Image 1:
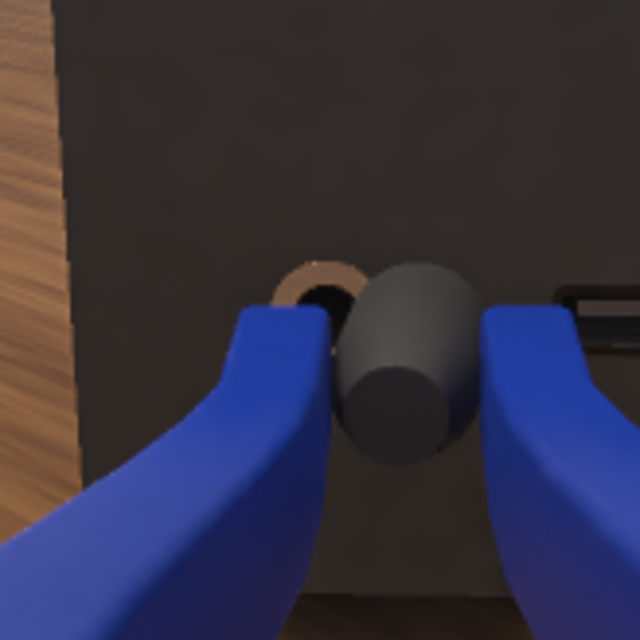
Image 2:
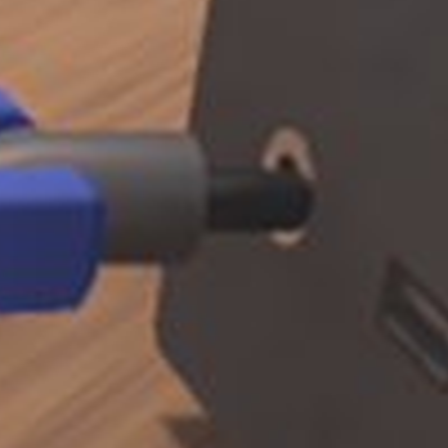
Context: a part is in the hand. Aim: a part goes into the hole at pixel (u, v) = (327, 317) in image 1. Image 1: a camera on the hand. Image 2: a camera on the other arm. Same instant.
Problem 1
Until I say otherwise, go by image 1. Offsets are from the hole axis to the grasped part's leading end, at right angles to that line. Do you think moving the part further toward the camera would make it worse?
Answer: Yes

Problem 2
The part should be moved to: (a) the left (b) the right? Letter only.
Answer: a

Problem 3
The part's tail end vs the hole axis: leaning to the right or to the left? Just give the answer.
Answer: Left
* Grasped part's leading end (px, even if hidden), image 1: [428, 296]
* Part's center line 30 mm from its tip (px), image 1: [398, 406]
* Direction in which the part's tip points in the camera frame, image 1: [0.08, -0.32, 0.94]
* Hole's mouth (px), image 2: [286, 187]
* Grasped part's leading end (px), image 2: [304, 200]
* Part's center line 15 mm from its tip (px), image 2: [136, 198]
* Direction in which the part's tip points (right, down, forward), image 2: [0.99, 0.00, 0.16]
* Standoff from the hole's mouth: 3 mm
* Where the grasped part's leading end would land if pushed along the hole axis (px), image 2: [334, 200]
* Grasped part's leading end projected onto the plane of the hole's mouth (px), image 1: [429, 287]

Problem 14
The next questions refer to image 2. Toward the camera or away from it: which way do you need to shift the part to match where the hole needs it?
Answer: Away
